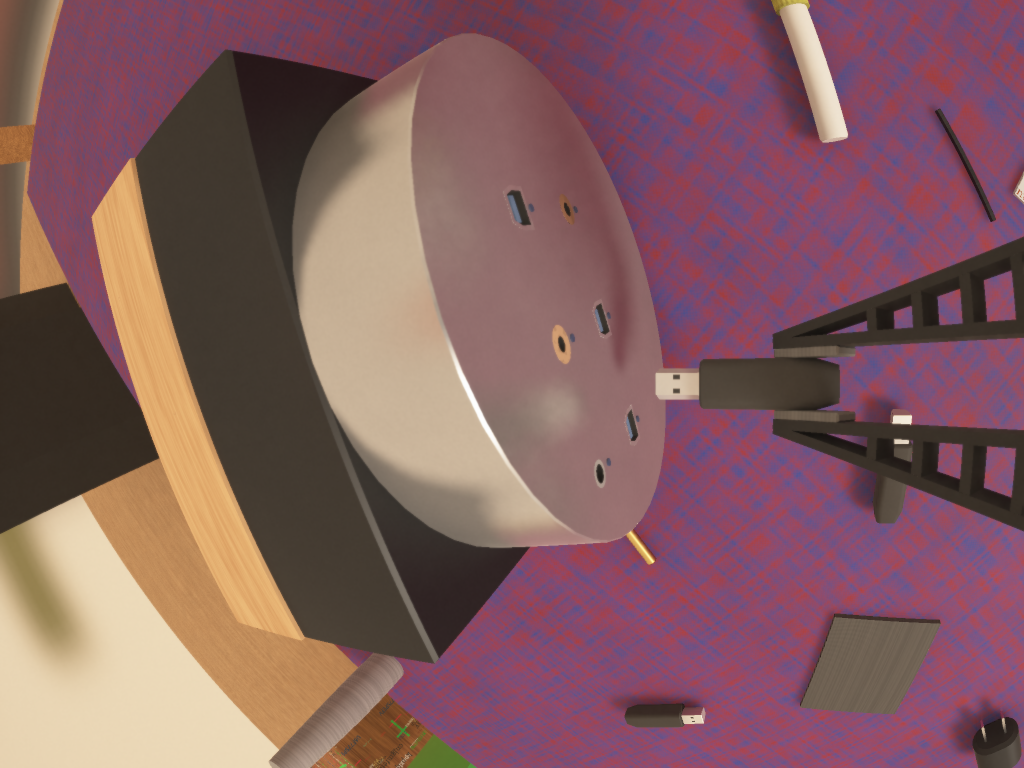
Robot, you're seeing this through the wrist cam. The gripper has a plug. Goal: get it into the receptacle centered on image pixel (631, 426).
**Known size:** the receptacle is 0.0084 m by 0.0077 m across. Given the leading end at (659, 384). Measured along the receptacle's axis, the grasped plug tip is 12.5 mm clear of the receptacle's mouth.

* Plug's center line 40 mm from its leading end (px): (811, 384)
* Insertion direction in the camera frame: [-0.85, 0.19, 0.50]
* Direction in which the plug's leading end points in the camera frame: [-0.84, 0.00, 0.54]
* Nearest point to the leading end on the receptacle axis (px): (673, 419)
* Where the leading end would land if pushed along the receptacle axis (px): (615, 392)
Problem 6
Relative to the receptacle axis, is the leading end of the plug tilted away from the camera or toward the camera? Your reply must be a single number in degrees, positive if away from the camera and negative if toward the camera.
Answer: 2
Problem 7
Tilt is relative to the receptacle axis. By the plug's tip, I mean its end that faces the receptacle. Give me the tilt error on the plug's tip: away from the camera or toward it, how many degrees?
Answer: Away from the camera, 2°
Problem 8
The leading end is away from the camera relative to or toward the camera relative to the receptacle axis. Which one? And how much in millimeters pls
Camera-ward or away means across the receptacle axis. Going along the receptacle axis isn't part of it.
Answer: Toward, 9 mm
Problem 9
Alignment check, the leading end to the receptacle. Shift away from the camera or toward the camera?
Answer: Away
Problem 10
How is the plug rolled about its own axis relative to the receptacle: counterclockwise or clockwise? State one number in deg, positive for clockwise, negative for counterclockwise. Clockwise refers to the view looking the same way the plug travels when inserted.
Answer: 17
